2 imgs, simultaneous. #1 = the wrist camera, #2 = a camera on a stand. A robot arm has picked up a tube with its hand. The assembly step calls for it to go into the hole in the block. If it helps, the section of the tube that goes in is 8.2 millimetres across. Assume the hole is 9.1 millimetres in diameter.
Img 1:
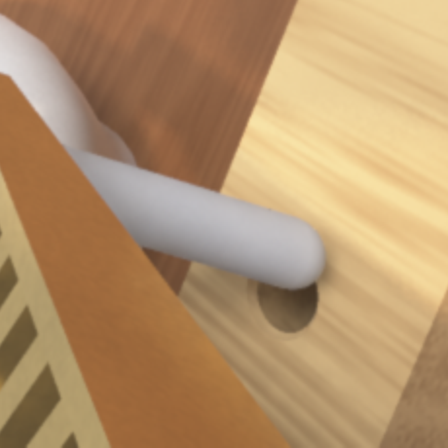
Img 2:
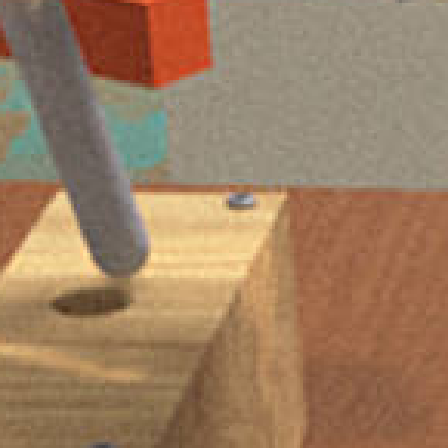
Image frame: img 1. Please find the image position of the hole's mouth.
(281, 292)

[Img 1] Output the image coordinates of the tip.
(317, 260)

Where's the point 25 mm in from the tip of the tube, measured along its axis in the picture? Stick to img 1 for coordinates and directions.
(127, 202)

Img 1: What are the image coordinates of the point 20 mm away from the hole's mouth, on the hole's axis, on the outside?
(157, 273)

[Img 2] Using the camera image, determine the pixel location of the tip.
(130, 275)

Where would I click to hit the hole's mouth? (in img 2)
(91, 302)

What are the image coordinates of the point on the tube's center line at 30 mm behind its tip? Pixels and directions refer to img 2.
(48, 56)

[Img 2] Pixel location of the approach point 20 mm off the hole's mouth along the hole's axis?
(75, 153)

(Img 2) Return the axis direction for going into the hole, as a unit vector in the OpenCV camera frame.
[0.02, 0.86, 0.52]

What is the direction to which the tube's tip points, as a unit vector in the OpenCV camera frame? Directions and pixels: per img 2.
[0.28, 0.84, 0.47]

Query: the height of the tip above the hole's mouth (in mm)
1.5 mm

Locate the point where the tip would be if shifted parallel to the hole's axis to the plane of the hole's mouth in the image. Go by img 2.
(131, 286)

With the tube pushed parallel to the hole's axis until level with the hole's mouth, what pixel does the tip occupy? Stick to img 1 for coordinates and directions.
(326, 262)

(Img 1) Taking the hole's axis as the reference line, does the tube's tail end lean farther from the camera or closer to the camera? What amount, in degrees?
farther, 13.7°

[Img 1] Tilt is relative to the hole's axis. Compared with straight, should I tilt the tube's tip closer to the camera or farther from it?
Farther from the camera.

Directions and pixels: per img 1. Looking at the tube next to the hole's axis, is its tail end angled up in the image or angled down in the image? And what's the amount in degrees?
up, 6.6°

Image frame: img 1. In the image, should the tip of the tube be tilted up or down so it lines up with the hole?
up

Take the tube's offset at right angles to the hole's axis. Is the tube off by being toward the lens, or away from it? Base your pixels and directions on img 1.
Toward the lens, 6.3 mm.

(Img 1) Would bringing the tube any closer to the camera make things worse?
Yes
